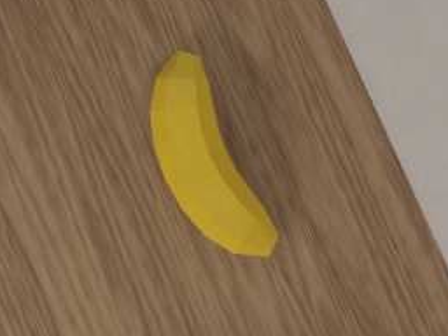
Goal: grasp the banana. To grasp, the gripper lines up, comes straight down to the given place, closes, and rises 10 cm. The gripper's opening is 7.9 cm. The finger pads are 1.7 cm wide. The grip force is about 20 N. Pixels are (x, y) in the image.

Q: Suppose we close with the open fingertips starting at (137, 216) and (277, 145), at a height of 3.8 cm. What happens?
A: The fingers miss it, and close on air.
